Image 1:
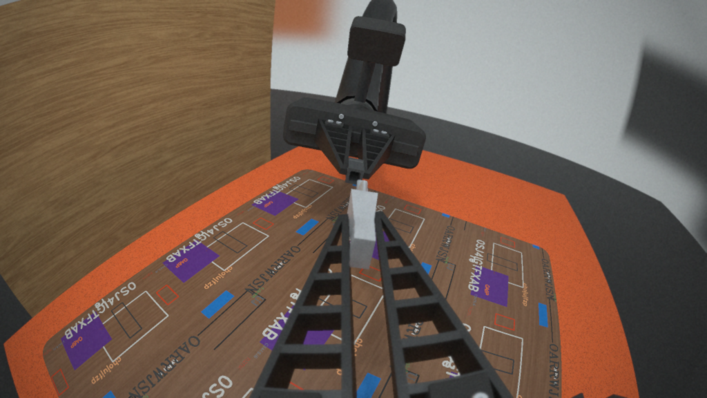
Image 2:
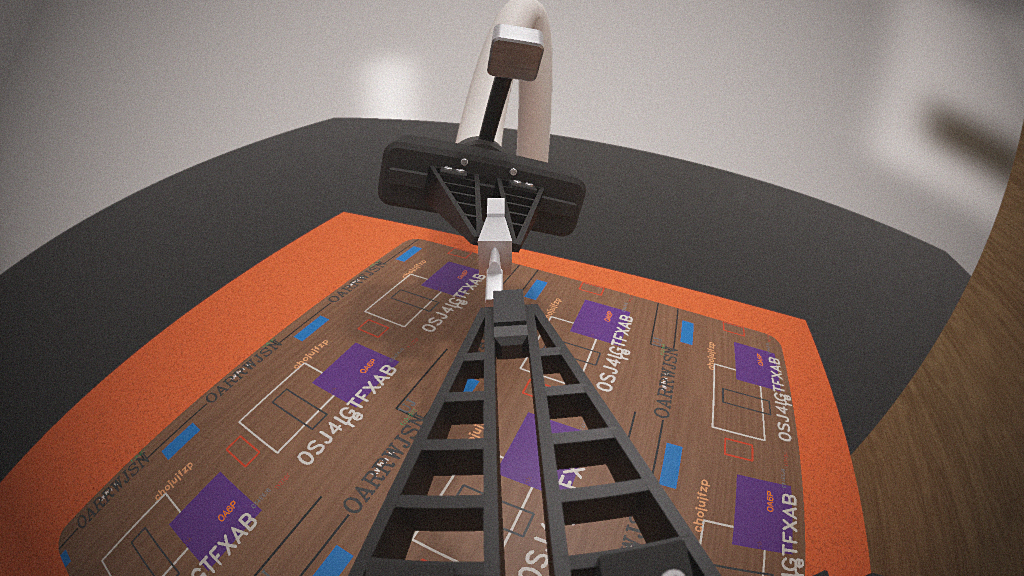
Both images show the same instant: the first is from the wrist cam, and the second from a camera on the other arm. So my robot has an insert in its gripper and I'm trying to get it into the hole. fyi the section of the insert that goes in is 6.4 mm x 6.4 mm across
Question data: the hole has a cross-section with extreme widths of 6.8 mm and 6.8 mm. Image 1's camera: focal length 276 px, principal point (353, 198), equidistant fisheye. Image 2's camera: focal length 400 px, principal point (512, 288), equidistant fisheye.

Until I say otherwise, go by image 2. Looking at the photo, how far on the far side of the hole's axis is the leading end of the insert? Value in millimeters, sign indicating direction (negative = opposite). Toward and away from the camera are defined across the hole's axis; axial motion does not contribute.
4

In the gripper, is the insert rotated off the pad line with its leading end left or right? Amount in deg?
2.4° left

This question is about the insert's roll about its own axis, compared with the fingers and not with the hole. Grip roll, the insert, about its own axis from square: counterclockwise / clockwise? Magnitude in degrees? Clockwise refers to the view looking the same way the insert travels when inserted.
13.8° clockwise

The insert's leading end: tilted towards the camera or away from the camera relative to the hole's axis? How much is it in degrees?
0.7° away

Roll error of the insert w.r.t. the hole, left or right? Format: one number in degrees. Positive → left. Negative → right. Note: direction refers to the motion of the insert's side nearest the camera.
-3.3

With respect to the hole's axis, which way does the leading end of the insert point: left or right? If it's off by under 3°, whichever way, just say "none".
none

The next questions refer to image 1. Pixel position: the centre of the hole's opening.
(354, 176)

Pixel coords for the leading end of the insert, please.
(361, 184)

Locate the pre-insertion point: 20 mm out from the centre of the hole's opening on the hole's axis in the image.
(354, 189)

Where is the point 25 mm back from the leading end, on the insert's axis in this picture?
(361, 202)

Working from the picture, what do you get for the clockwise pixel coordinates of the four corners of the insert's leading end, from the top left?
(357, 179), (367, 181), (365, 190), (355, 188)

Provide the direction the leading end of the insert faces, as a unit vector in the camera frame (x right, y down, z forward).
[0.03, -0.42, 0.91]

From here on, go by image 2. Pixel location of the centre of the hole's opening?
(508, 301)

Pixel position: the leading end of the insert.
(494, 305)

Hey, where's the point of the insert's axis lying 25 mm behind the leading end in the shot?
(494, 264)

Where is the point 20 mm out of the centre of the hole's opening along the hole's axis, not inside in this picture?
(506, 267)

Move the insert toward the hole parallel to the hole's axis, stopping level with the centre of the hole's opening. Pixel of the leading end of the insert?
(494, 309)

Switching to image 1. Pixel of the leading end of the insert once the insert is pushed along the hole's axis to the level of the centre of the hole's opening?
(361, 183)
